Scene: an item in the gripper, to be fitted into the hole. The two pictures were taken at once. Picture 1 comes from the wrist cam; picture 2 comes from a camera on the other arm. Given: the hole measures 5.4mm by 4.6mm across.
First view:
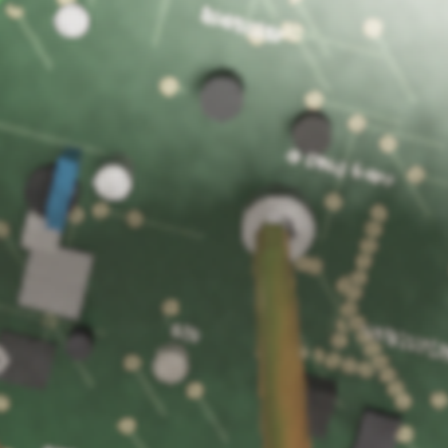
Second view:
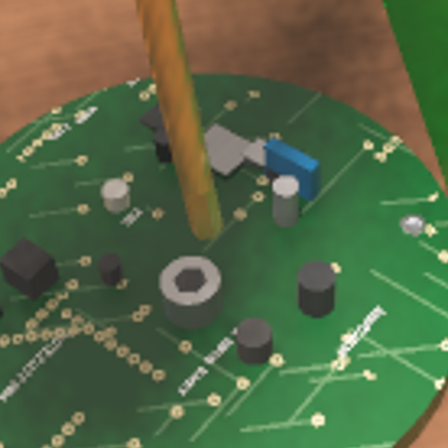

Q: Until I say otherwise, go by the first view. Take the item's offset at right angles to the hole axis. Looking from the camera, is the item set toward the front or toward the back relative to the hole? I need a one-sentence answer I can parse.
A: It is set toward the front.
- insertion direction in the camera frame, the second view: [-0.03, 0.49, 0.87]
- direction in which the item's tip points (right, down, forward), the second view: [0.05, 0.49, 0.87]
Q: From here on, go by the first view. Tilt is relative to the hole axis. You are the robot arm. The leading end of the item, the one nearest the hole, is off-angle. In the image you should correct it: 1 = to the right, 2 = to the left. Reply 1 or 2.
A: 1
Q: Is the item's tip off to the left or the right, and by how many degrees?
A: The left, 2°
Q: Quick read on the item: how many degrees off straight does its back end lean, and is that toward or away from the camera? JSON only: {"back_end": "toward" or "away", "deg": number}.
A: {"back_end": "away", "deg": 4}
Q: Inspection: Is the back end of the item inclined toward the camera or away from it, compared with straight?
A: The back end is inclined 4° away from the camera.
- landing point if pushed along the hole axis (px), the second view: (213, 282)
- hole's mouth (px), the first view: (277, 230)
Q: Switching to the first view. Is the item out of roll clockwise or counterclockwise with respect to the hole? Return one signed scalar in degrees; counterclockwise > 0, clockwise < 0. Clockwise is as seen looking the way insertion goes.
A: 9
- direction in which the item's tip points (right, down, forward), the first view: [0.05, -0.41, 0.91]
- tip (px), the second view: (207, 229)
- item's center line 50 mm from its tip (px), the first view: (285, 431)
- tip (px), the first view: (270, 235)
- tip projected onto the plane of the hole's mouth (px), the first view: (271, 205)
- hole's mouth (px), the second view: (190, 280)
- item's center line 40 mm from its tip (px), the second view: (158, 13)
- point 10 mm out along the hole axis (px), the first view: (277, 255)
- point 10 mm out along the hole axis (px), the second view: (184, 238)
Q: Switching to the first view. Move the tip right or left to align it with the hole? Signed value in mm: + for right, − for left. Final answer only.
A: 1
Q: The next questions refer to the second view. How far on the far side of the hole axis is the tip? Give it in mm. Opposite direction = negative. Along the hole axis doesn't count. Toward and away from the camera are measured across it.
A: -1
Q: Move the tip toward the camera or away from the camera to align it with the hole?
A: away
